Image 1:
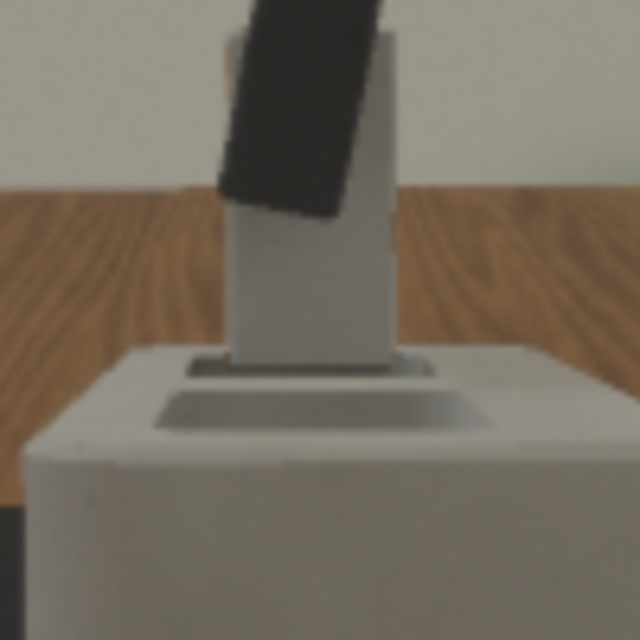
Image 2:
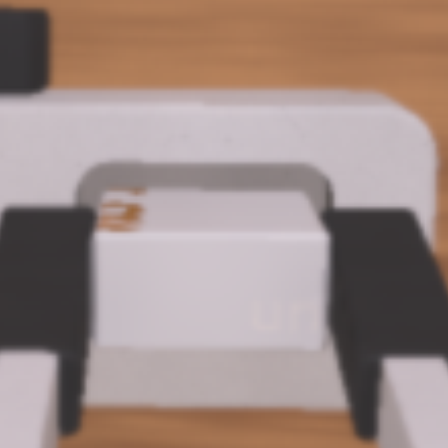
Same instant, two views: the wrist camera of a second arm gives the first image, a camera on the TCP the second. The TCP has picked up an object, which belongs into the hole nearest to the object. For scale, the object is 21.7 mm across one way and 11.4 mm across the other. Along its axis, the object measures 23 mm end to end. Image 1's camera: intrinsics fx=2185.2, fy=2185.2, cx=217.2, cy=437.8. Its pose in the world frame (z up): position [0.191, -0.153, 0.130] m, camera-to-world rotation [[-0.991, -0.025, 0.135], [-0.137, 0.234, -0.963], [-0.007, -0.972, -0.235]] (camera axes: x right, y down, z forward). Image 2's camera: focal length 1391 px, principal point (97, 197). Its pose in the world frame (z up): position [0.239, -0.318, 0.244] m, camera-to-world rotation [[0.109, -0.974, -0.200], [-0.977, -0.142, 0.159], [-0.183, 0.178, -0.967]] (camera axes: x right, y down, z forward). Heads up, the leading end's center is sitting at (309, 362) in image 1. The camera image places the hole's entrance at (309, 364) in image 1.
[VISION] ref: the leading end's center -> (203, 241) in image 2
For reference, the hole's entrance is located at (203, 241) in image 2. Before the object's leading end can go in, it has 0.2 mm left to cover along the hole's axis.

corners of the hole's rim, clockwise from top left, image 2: (75, 161), (334, 163), (329, 319), (76, 317)
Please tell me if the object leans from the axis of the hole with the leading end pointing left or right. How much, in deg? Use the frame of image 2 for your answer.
0°
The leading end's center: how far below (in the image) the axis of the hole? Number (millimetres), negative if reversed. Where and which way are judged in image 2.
0.0
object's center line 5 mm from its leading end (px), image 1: (309, 292)
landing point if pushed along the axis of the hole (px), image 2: (203, 241)
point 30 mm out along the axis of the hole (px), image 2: (213, 313)
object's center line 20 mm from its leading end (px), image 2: (209, 286)
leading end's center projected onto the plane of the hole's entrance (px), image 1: (309, 364)
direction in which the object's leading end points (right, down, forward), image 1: [0.00, 1.00, 0.10]
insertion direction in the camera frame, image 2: [0.05, -0.18, 0.98]
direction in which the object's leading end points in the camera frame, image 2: [0.05, -0.18, 0.98]
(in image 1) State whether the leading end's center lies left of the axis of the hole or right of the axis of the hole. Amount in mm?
0.0 mm
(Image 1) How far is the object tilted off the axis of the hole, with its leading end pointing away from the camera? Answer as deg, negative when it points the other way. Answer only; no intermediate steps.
0
